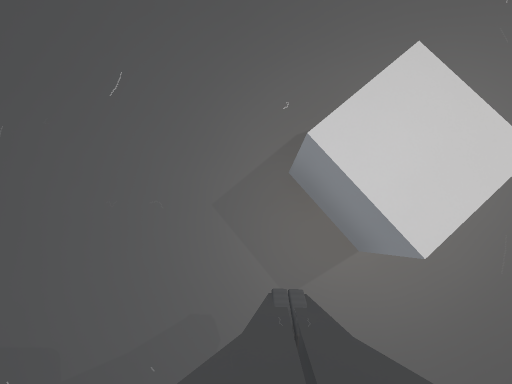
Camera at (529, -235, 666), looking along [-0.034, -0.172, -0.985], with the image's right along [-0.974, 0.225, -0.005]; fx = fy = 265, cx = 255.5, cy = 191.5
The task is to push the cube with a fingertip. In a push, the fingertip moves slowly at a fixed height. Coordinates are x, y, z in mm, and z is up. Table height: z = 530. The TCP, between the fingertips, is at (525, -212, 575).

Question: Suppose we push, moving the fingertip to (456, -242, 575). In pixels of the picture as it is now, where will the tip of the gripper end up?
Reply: (454, 171)

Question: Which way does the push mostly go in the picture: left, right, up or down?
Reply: right

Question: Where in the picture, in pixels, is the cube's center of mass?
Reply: (383, 164)

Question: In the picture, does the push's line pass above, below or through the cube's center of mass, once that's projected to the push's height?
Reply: Below it

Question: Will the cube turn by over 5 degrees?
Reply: Yes.

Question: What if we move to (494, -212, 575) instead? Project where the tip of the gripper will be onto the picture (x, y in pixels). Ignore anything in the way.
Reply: (376, 286)

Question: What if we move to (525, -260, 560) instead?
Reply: (253, 176)

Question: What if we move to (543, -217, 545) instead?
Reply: (234, 287)

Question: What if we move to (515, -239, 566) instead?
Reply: (289, 219)

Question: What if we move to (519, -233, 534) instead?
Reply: (277, 239)
